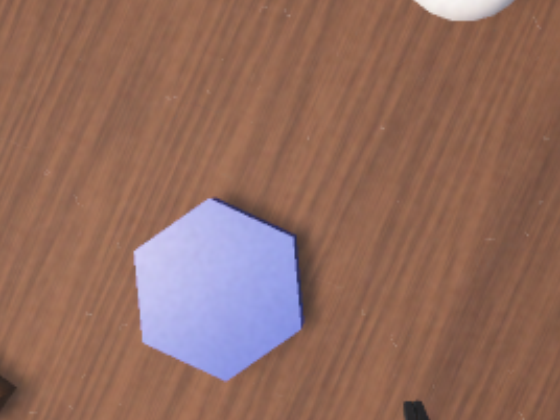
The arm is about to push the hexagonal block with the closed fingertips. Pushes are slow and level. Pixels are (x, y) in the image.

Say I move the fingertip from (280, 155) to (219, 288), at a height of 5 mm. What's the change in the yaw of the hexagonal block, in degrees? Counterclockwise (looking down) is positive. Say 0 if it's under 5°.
0
